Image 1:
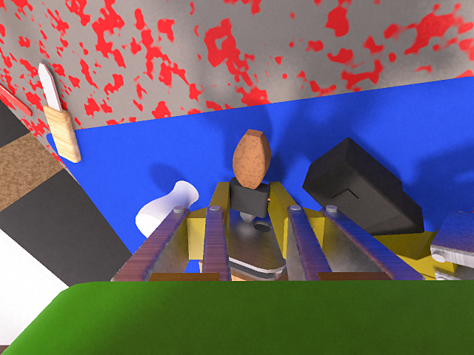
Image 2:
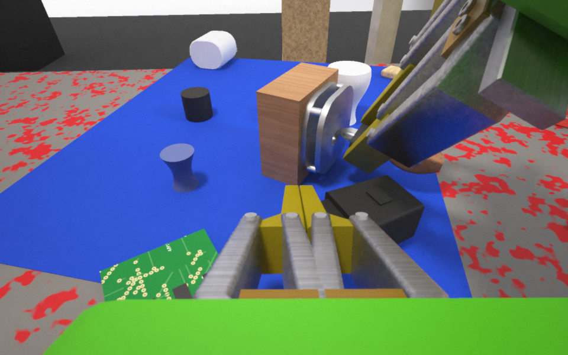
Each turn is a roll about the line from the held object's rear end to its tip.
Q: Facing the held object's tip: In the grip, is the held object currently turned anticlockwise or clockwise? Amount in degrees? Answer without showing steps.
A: 21 deg anticlockwise
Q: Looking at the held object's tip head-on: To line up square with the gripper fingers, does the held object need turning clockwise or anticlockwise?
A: Clockwise
